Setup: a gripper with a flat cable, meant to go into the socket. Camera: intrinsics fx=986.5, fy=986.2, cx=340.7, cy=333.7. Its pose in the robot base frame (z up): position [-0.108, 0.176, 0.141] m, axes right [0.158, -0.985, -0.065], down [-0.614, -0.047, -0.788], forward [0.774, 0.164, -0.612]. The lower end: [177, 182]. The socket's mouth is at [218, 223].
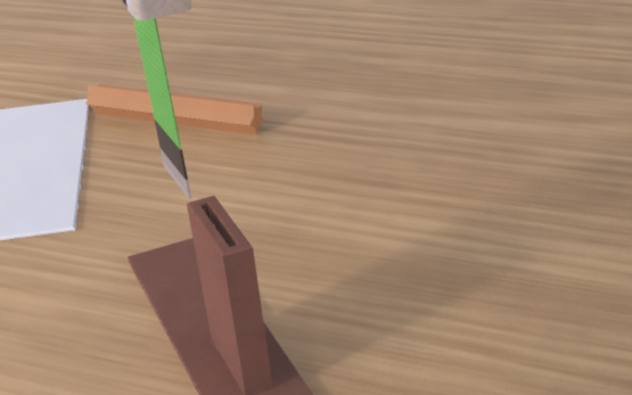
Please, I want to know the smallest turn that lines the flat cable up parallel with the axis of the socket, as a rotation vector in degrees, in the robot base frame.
[2, -3, 0]
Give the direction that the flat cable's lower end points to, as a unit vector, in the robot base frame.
[-0.05, -0.04, -1.00]
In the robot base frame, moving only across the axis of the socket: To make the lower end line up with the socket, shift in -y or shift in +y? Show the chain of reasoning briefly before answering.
Move right ≈ 6.5 mm, along [0.35, -0.94, 0.00]
Move away from the camera ≈ 1.6 mm, along [0.94, 0.35, 0.00]
y: 6.5 × -0.94 + 1.6 × 0.35 = -5.6 mm
=> -y
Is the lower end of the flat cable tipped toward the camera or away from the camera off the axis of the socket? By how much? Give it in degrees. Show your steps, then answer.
Lower end at [177, 182]
30 mm back along its center line: [145, 26]
If it were straight, that would be at [148, 30]
The difference has a component of 3.9 px away from the camera
At about 2.01 px/mm, that's 3.9 / 2.01 = 1.9 mm
Its top leans asin(1.9 / 30) = 4° that way, so its lower end points toward the camera
=> Toward, 4°
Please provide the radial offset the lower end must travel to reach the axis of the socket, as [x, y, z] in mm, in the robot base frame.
[3.8, -5.5, 0.0]
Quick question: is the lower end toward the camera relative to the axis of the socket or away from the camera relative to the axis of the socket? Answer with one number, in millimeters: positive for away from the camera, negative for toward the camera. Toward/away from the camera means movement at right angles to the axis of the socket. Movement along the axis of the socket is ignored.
-1.6
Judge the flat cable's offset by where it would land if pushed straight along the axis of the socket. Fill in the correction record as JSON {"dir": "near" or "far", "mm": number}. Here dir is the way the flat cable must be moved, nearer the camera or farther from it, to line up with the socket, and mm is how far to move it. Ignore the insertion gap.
{"dir": "far", "mm": 1.6}
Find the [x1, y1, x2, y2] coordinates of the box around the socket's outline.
[200, 202, 237, 246]
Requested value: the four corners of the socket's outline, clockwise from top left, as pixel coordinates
[200, 204], [207, 202], [237, 243], [229, 246]
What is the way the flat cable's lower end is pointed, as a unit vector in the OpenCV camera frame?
[0.09, 0.82, 0.56]
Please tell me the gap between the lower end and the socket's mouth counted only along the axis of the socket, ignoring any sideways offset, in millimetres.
11.4 mm
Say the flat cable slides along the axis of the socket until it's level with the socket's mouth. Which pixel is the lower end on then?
[186, 232]
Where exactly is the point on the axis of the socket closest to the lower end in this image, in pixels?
[209, 173]
